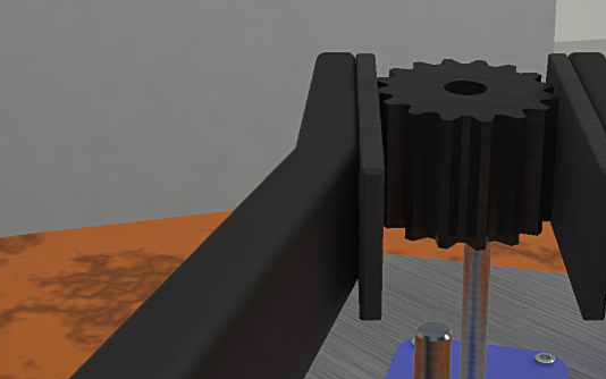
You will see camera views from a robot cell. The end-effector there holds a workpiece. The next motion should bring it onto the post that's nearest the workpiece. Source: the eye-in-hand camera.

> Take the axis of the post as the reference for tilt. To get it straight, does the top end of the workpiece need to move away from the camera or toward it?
Away
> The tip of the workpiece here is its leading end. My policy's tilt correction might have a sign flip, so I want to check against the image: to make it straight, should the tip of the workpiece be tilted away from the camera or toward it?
The tip should be tilted toward the camera.
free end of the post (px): [433, 329]
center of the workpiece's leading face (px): [460, 207]
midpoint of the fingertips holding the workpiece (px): [457, 119]
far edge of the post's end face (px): [434, 322]
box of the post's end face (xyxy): [417, 322, 449, 337]
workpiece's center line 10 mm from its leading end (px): [463, 136]
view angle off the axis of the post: 63.1°
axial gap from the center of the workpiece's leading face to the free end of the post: 0.0176 m
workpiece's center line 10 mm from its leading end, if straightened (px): [463, 133]
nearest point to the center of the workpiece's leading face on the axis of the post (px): [437, 205]
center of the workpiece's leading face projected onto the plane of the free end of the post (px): [456, 331]
